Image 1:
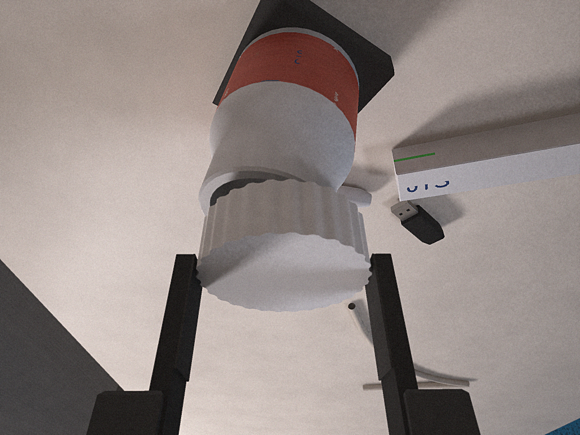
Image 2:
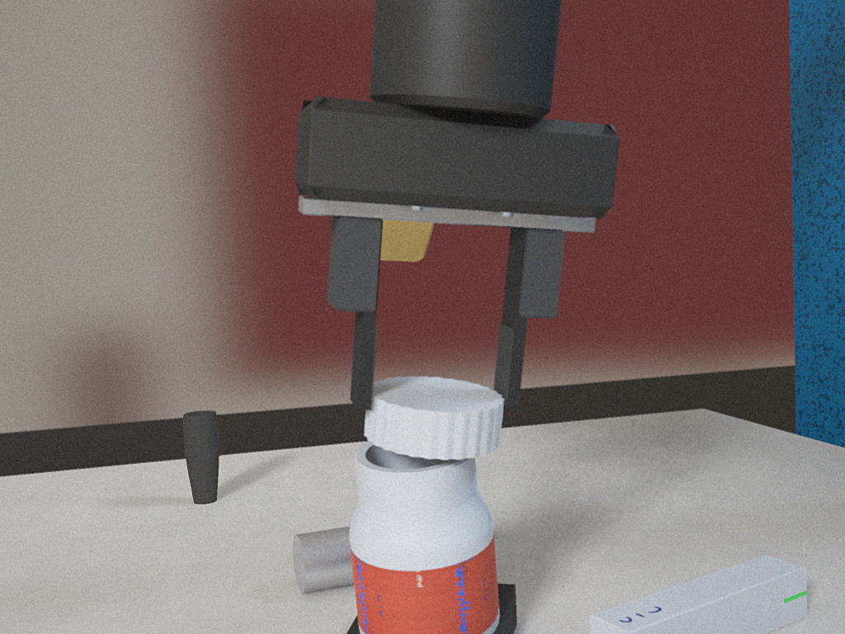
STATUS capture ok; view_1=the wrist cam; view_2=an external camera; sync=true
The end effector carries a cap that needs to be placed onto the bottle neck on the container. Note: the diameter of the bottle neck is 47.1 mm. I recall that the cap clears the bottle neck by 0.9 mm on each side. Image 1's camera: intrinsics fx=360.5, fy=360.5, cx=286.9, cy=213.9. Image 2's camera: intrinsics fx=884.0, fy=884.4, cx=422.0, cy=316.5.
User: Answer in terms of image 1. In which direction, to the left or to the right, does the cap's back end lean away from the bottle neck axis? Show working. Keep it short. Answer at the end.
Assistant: Leading end at (284, 231)
10 mm back along its center line: (284, 258)
If it were straight, that would be at (278, 257)
The difference has a component of 5.1 px to the right
At about 3.13 px/mm, that's 5.1 / 3.13 = 1.6 mm
Its back end leans asin(1.6 / 10) = 9° that way, so its leading end points to the left
Answer: Right
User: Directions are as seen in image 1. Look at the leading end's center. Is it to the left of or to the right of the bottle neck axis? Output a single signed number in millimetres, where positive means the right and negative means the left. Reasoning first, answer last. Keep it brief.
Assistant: Leading end at (284, 231), bottle neck at (264, 216)
Gap along the axis ≈ 4.5 mm
Pushed straight on, it lands at (286, 220)
Its miss has a component of 21.7 px to the right
Scale that way ≈ 2.92 px/mm
Offset = 21.7 / 2.92 = 7.4 mm
Answer: +7.4
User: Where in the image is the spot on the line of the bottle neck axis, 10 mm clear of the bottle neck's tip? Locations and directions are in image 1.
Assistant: (259, 241)
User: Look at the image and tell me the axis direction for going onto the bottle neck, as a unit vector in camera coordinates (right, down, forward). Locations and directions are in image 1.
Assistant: [0.16, -0.80, 0.58]
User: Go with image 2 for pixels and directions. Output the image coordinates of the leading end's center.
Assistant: (432, 436)
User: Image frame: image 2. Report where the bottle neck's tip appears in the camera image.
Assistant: (414, 450)
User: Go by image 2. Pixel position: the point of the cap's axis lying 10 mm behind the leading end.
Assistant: (434, 412)
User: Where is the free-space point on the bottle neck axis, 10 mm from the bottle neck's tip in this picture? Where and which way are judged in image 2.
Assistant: (412, 425)
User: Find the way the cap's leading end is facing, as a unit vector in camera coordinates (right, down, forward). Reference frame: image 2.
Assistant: [-0.08, 0.98, 0.17]
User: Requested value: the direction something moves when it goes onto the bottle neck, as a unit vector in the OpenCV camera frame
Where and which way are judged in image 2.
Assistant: [0.08, 0.97, 0.21]
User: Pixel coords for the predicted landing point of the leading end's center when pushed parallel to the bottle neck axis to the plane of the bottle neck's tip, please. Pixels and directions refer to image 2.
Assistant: (432, 447)
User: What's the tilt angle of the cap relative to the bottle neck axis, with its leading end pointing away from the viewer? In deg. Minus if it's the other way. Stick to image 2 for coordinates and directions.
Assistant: -2
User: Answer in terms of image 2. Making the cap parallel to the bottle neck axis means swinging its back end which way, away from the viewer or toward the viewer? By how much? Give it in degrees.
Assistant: Toward, 2°
